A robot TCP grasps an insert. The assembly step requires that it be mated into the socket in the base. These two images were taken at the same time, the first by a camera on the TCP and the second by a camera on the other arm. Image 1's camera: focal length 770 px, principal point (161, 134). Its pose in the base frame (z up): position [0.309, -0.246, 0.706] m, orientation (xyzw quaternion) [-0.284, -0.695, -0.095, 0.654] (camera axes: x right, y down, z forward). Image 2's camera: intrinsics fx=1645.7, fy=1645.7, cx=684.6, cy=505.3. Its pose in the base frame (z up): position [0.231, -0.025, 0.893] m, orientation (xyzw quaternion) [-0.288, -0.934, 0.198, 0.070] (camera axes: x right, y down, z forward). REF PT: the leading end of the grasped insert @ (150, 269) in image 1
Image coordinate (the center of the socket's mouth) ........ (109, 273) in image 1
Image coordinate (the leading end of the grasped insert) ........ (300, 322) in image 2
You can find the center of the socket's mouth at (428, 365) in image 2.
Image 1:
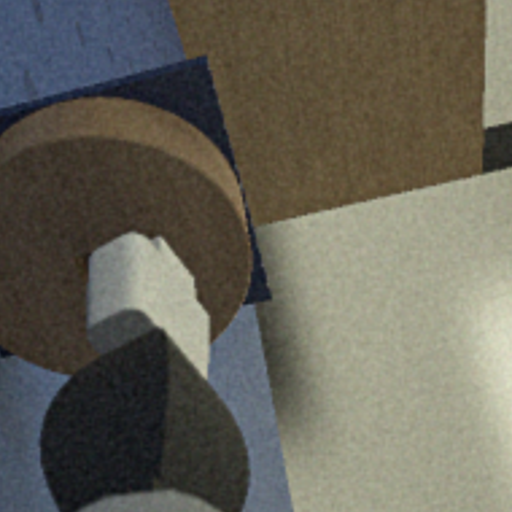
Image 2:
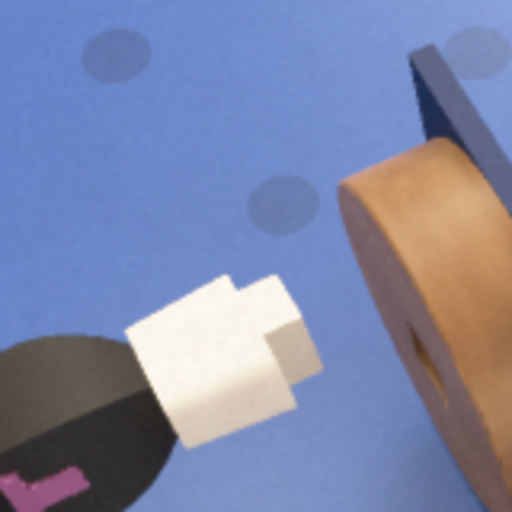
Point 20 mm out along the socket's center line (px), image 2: (310, 422)
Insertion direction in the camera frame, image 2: [0.86, -0.45, 0.22]
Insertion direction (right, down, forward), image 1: [0.00, -0.46, 0.89]
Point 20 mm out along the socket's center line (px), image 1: (102, 343)
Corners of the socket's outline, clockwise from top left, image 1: (72, 257), (128, 244), (145, 289), (90, 302)
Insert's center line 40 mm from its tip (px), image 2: (43, 441)

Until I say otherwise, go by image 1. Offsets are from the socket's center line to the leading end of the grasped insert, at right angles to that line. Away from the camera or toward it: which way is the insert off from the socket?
toward

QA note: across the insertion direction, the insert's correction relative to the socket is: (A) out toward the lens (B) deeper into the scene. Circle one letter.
B

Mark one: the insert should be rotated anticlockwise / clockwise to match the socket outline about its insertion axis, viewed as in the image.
clockwise

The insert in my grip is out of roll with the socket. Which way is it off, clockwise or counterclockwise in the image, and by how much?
Counterclockwise, by 17°.

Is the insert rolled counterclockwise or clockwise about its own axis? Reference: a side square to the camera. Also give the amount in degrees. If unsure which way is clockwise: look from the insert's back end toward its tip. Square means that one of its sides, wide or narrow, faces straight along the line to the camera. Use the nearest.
Counterclockwise, 35 degrees
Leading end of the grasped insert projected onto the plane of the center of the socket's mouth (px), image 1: (152, 222)
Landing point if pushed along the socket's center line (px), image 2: (390, 279)
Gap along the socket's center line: 0.0148 m

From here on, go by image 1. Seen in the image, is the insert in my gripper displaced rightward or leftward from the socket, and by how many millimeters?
Rightward, 7.7 mm

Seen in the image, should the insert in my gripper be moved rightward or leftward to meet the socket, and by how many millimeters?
Leftward, 7.7 mm
